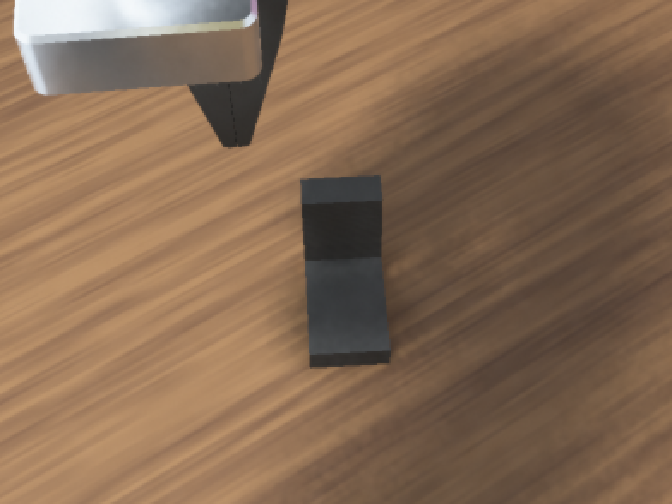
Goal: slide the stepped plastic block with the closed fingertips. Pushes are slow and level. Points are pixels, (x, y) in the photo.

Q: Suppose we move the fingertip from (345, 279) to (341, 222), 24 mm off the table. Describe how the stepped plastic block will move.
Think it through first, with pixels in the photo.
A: In the photo, it goes mostly up.
The center of mass is at (343, 262). Projected to the push's height, it's at (343, 253).
The push's line passes through the center of mass.
Pushing up, through the center of mass, slides it with almost no turn.
Answer: It slides along with almost no turn.
